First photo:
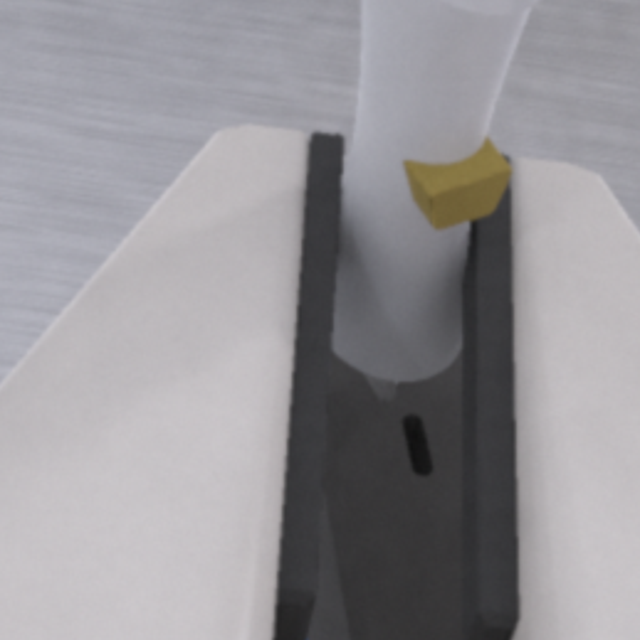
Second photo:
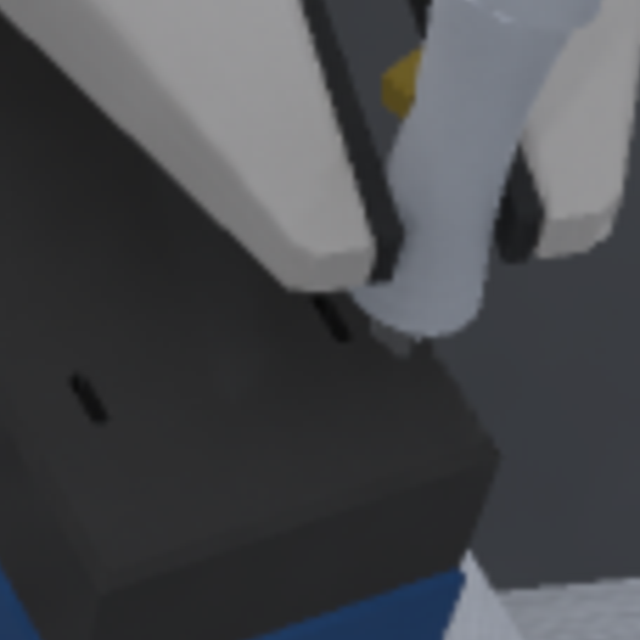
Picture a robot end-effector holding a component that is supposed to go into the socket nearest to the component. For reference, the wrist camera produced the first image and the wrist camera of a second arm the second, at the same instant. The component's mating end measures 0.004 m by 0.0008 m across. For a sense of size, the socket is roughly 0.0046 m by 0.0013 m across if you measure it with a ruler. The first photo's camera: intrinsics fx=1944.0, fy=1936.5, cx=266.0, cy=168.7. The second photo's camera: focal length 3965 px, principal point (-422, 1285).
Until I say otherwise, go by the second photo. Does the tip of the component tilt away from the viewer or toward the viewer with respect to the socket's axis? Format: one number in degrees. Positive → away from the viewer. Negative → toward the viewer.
-1
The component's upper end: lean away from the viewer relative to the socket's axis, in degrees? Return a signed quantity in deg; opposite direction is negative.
1
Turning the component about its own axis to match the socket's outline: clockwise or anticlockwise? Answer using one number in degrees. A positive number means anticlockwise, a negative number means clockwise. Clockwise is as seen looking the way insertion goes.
-18
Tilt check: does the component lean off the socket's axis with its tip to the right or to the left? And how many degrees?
left, 1 degree
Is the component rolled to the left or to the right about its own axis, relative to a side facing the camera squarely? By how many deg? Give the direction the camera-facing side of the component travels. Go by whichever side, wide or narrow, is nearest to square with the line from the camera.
Can't tell exactly from this view: somewhere between 35 degrees left and 6 degrees left. I'd look again from closer, or from another side.
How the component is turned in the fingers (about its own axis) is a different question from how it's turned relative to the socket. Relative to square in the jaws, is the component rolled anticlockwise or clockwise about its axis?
anticlockwise
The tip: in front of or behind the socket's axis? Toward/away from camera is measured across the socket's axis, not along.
in front
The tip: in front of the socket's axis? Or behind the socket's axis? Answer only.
in front
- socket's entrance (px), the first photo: (417, 444)
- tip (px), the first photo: (374, 383)
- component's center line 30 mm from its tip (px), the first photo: (438, 21)
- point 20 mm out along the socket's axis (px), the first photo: (470, 224)
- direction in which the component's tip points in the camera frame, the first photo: [-0.07, 0.68, 0.73]
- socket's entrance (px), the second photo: (331, 317)
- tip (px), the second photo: (388, 343)
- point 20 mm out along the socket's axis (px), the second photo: (390, 119)
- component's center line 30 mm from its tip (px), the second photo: (494, 31)
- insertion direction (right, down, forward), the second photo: [-0.02, 0.42, 0.91]
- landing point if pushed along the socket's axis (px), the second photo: (385, 352)
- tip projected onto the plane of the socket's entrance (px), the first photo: (372, 392)
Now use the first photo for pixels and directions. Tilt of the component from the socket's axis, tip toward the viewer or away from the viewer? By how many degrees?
0 degrees
